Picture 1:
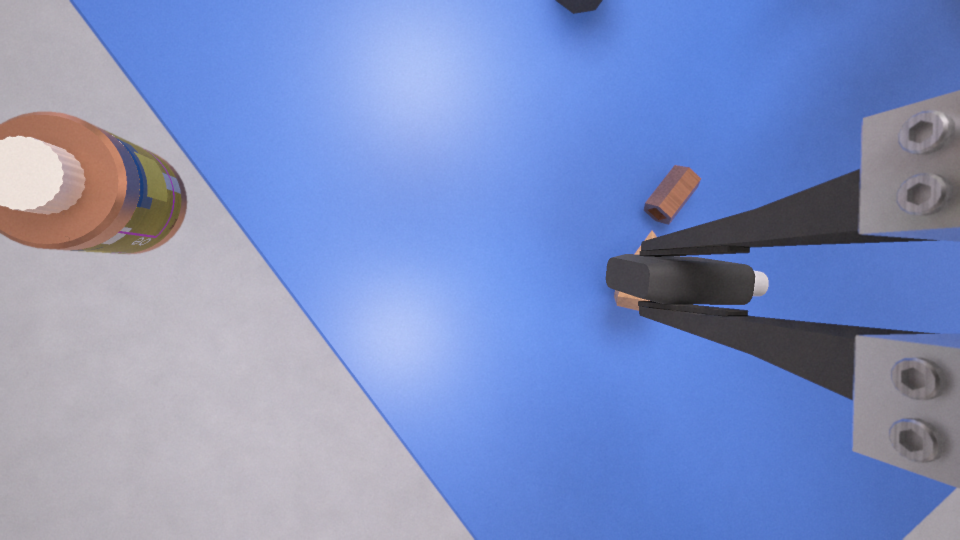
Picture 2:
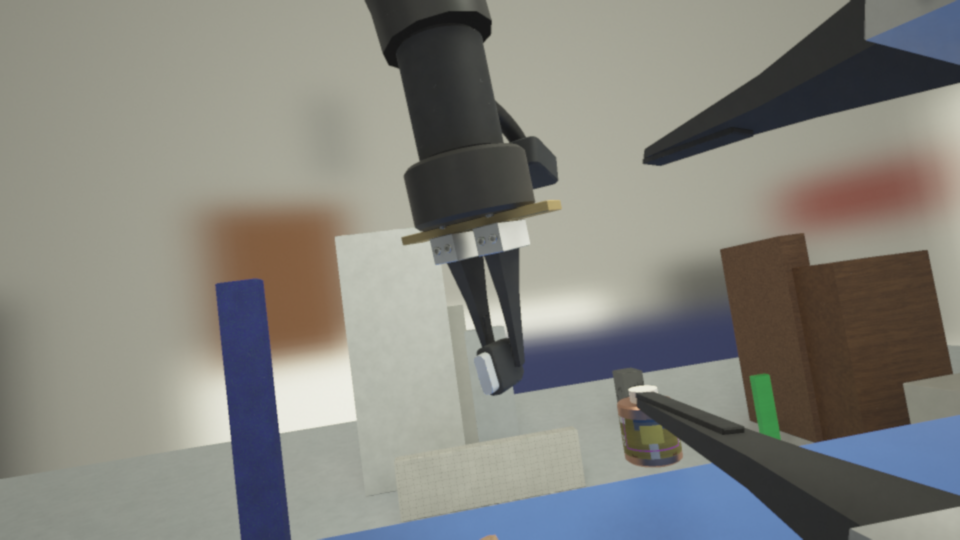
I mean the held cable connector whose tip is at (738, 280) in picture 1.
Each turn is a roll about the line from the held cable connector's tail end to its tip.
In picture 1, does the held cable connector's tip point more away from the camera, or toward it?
away
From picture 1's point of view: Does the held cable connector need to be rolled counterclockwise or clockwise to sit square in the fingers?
counterclockwise
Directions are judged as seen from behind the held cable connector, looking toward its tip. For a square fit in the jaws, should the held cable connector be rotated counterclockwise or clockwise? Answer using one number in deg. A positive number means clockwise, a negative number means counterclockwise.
-7
